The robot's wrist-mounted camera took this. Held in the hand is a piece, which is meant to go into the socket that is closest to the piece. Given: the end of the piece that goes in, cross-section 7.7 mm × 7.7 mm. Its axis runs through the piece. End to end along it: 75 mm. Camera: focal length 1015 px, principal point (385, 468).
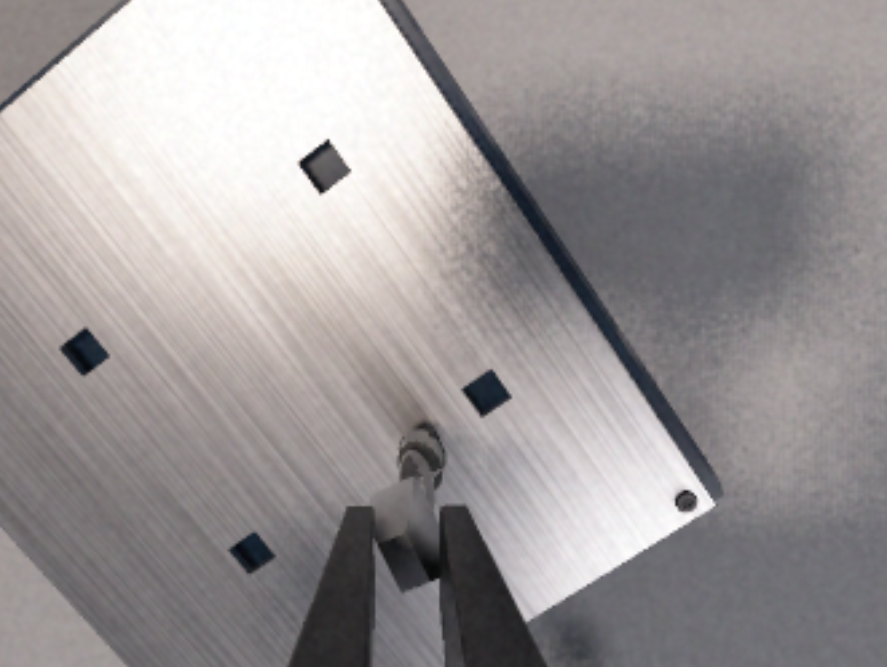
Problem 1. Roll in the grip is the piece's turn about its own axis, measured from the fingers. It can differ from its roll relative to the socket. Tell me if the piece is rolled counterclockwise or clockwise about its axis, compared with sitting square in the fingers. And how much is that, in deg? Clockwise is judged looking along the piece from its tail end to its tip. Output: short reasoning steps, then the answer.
Across its tip, its midline runs from (409, 451) to (439, 437)
Square in the fingers, that would run from (407, 444) to (441, 444)
So it's rolled about 25° counterclockwise
So: counterclockwise, 25°
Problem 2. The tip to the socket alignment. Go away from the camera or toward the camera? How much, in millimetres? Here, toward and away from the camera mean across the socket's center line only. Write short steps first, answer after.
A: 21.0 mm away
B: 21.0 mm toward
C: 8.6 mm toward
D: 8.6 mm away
Tip at (424, 444), socket at (486, 393)
Gap along the axis ≈ 5.0 mm
Pushed straight in, it lands at (424, 438)
Its miss has a component of 35.6 px away from the camera
Scale that way ≈ 4.16 px/mm
Offset = 35.6 / 4.16 = 8.6 mm
So: C
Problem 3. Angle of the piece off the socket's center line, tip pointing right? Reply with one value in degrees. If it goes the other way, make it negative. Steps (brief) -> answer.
Tip at (424, 444)
50 mm back along its center line: (412, 512)
If it were straight, that would be at (426, 529)
The difference has a component of 11.8 px left
At about 5.51 px/mm, that's 11.8 / 5.51 = 2.1 mm
Its tail end leans asin(2.1 / 50) = 2° that way, so its tip points right
So: 2
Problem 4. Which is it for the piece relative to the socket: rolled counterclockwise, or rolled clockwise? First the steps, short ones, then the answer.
Across its tip, its midline runs from (409, 451) to (439, 437)
Matched to the socket, that would run from (410, 453) to (438, 435)
So it's rolled about 11° clockwise
So: clockwise
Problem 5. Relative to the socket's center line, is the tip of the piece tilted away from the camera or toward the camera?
away
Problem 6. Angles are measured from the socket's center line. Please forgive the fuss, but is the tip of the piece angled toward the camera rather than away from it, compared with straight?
No
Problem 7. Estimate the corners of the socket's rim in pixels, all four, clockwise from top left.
(461, 389), (491, 369), (511, 397), (482, 417)
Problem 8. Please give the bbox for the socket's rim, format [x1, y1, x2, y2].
[461, 369, 511, 417]
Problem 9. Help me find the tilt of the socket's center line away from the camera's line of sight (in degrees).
16°
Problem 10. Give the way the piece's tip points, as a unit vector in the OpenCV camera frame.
[0.08, -0.27, 0.96]
